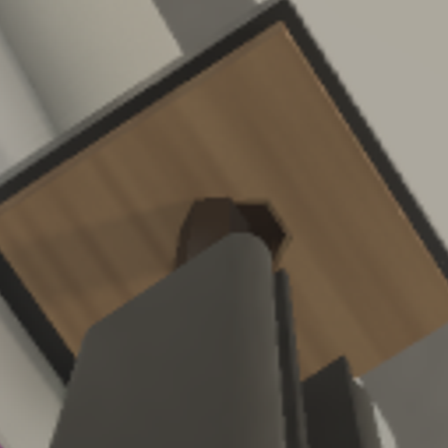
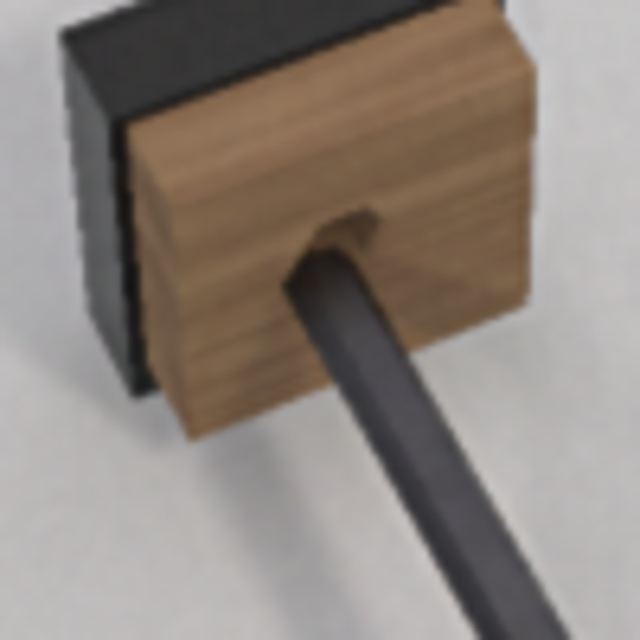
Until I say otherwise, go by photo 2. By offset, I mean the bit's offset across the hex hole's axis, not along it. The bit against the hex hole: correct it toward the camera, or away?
toward the camera

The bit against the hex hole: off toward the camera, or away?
away

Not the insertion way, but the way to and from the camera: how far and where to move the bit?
1.2 mm closer to the camera

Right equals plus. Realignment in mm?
3.4 mm

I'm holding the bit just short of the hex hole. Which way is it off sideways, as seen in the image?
Left.

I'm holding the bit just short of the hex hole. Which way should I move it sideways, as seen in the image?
Right.
